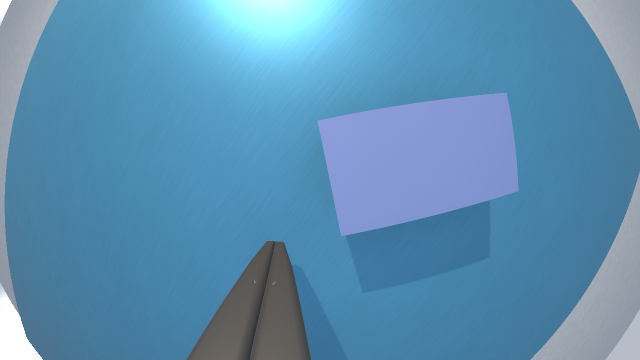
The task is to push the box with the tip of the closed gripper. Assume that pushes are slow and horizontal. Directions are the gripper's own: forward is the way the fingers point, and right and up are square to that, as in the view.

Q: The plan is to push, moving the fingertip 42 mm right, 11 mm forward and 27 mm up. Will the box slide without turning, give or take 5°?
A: Yes

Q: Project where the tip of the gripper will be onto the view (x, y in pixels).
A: (353, 199)

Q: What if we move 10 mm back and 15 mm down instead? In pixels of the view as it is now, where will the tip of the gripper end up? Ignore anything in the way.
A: (277, 278)

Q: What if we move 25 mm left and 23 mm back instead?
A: (223, 275)
